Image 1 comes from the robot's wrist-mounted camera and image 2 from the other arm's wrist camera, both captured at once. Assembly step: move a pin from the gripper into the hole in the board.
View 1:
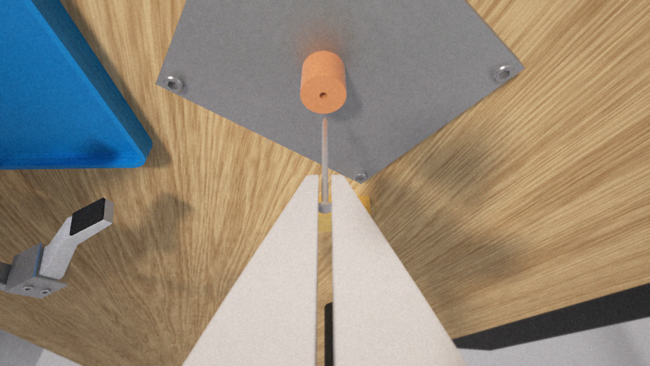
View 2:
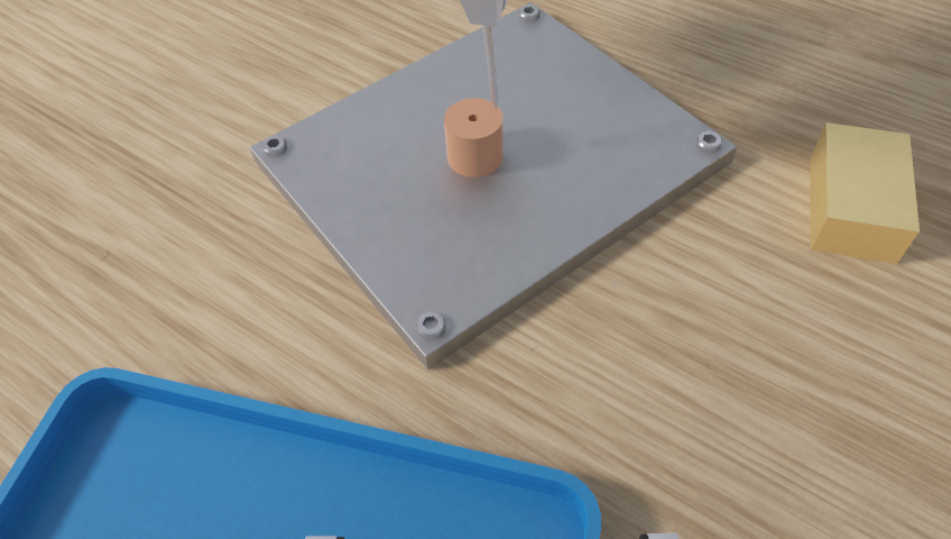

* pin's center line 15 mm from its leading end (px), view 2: [490, 60]
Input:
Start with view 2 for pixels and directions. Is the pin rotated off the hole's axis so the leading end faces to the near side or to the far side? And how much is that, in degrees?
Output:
1 deg to the near side
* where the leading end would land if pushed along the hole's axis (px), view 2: [496, 120]
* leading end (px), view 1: [324, 117]
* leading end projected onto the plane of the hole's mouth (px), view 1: [324, 110]
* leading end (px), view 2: [496, 108]
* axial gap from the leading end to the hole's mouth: 4 mm
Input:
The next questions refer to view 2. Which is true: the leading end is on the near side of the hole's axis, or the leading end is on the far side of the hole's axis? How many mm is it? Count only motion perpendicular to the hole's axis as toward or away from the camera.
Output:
1 mm to the near side
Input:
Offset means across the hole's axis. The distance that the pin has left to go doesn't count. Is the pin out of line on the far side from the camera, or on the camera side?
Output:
On the camera side, 1 mm.
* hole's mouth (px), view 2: [473, 118]
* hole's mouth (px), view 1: [323, 95]
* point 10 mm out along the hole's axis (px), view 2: [471, 87]
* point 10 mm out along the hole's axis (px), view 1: [323, 115]
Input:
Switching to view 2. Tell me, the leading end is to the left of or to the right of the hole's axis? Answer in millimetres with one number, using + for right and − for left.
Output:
6
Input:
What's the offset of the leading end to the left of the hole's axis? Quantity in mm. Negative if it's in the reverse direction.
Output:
-6
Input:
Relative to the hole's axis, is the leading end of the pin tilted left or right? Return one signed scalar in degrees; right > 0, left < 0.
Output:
4
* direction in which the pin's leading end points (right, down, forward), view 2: [0.12, 0.60, 0.79]
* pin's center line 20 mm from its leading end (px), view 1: [324, 159]
